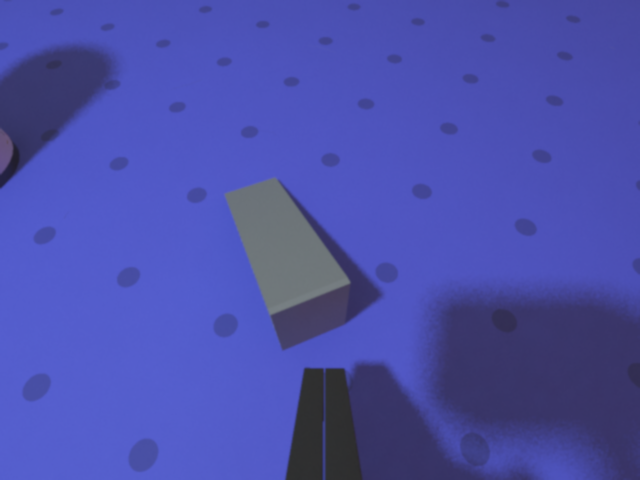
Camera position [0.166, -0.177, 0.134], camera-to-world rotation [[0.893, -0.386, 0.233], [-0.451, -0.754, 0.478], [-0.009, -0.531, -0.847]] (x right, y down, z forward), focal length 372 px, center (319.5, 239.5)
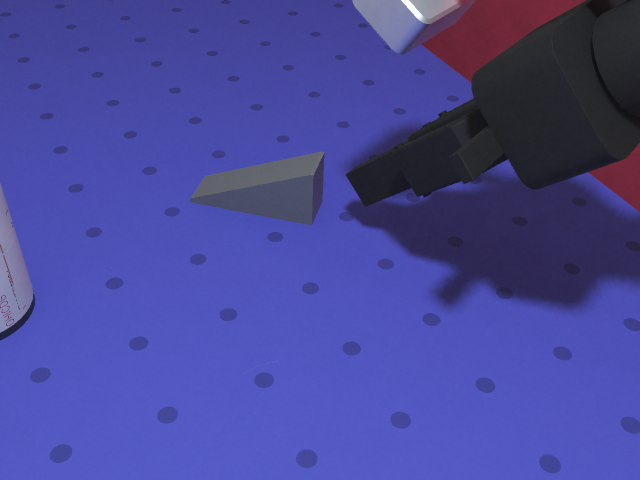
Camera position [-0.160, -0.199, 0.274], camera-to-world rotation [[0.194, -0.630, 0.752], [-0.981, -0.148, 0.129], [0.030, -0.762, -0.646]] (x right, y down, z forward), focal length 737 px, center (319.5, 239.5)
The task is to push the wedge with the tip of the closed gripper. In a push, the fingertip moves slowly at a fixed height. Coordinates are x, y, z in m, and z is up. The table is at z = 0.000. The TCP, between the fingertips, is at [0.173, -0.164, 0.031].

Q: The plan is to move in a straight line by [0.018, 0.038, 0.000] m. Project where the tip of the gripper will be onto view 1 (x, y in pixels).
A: [321, 262]

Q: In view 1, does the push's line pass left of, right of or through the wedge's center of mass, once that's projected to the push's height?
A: Right of it

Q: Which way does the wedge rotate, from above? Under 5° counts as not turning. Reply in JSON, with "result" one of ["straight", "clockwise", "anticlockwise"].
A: {"result": "anticlockwise"}

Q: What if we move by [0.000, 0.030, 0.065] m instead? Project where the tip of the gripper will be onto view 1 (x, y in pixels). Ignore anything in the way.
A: [232, 141]

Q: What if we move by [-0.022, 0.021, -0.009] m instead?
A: [222, 377]

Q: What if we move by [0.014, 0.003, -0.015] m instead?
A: [360, 381]

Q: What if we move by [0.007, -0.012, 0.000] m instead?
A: [371, 439]

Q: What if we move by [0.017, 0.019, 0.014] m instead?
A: [350, 295]

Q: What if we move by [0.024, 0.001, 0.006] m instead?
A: [403, 352]

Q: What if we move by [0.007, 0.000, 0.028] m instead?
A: [354, 366]
